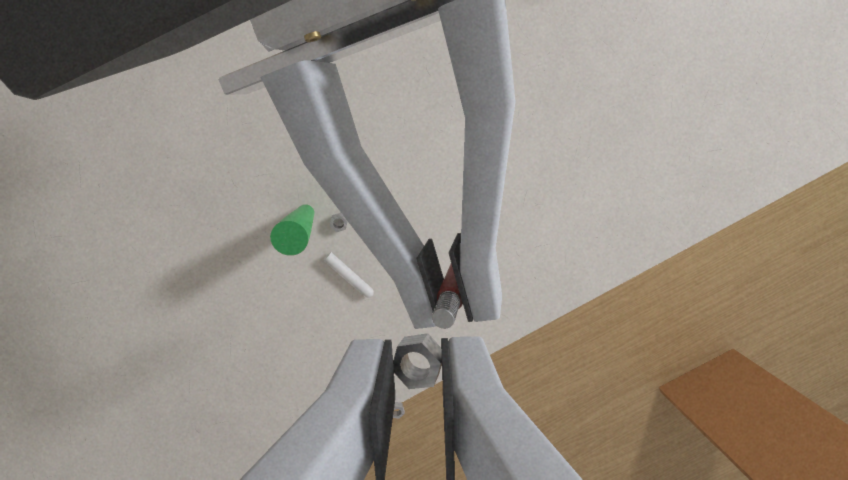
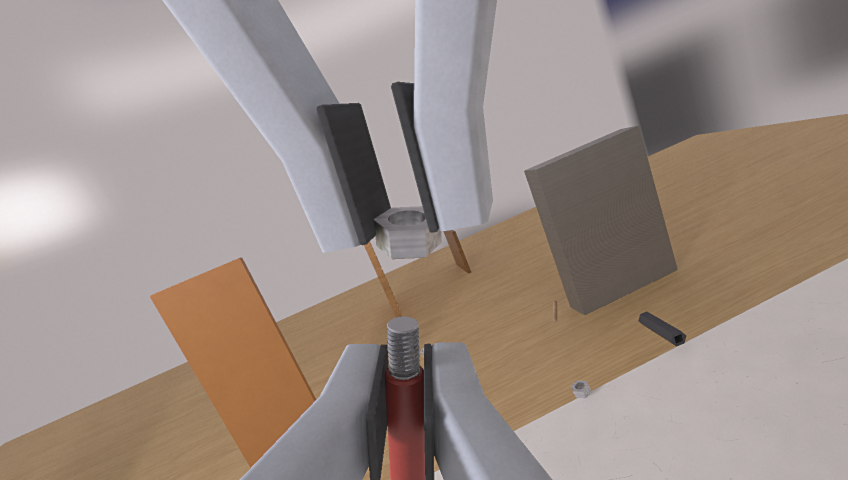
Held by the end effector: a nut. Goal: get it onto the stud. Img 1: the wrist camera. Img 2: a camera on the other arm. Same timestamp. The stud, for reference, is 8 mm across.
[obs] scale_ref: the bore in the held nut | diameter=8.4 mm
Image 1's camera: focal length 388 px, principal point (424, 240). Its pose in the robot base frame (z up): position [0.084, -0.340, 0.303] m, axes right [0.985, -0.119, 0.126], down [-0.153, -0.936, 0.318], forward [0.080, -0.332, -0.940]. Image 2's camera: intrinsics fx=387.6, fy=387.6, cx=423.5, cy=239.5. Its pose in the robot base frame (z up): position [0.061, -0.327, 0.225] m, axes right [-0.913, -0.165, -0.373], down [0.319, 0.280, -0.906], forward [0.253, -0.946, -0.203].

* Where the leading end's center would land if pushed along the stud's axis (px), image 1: (436, 318)
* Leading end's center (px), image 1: (421, 355)
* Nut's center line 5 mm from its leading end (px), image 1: (417, 363)
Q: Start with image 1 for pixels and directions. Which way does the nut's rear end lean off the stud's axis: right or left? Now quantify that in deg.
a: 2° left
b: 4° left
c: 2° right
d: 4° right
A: b
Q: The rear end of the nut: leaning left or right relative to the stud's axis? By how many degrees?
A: Left, 4°
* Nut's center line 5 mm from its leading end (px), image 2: (407, 225)
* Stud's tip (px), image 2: (402, 323)
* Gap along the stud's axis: 20.1 mm
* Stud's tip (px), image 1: (442, 319)
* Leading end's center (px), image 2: (409, 245)
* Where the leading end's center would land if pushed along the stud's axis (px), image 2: (411, 324)
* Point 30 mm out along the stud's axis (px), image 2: (398, 201)
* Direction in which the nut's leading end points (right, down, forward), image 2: [0.04, 0.89, 0.45]
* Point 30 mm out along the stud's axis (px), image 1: (421, 379)
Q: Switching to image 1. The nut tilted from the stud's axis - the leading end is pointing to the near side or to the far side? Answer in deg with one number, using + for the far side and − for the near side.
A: 10
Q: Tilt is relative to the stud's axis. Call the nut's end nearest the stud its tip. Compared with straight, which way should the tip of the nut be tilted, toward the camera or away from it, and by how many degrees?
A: Toward the camera, 10°
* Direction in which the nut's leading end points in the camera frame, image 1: [0.26, -0.18, 0.95]
